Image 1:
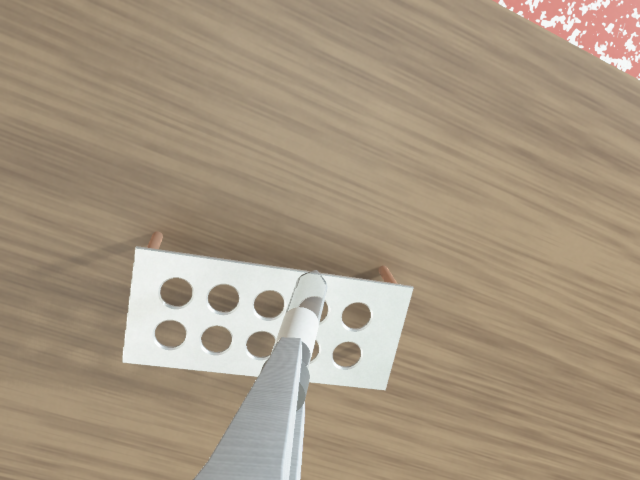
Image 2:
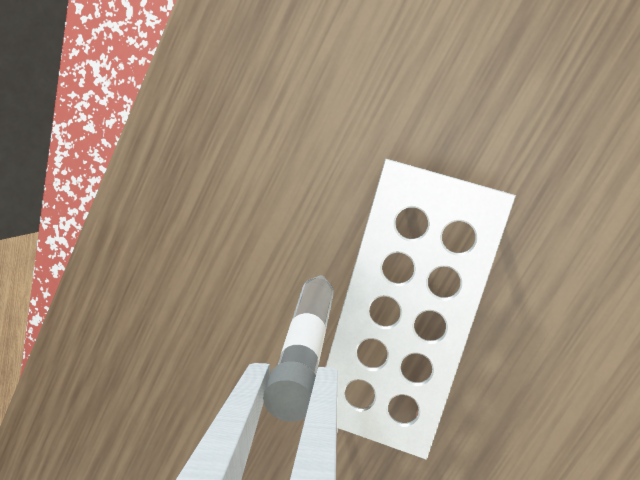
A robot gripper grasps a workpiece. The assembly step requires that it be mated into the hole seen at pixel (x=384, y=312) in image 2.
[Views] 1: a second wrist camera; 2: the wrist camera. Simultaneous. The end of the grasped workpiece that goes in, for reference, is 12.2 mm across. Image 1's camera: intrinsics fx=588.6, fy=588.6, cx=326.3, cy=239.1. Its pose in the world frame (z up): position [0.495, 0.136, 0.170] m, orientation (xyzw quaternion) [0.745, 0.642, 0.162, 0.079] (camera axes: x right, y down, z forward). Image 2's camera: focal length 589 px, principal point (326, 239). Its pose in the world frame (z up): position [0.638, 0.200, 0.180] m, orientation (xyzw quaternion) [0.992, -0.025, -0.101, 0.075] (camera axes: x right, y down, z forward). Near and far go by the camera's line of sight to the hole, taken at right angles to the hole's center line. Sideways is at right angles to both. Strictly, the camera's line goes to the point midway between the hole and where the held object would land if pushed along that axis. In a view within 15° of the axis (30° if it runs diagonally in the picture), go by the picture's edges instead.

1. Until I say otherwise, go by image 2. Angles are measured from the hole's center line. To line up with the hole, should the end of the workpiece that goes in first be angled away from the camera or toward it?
away
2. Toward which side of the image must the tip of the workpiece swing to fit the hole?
Right
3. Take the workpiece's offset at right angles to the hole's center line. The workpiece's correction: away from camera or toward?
Away from the camera.
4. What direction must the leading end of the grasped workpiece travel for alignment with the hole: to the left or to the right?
Right
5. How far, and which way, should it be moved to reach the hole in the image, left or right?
29.7 mm right
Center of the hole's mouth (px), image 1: (269, 305)
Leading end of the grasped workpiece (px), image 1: (315, 273)
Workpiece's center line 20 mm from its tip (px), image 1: (308, 298)
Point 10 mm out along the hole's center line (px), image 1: (270, 315)
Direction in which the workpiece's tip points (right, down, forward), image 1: [0.12, -0.41, 0.91]
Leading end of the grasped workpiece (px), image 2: (321, 278)
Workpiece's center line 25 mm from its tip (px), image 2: (312, 311)
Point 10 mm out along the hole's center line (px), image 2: (382, 318)
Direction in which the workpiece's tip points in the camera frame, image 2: [0.12, -0.41, 0.91]
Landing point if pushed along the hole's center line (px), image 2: (332, 266)
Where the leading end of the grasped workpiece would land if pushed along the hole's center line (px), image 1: (308, 252)
